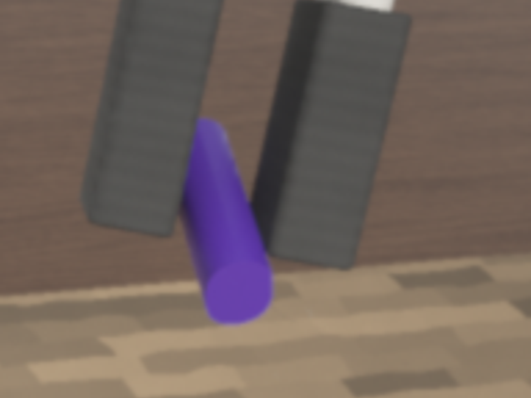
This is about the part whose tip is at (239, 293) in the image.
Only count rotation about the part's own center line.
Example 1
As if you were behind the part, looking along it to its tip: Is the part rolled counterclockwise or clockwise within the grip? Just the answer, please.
Clockwise

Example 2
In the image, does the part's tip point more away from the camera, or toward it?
Toward
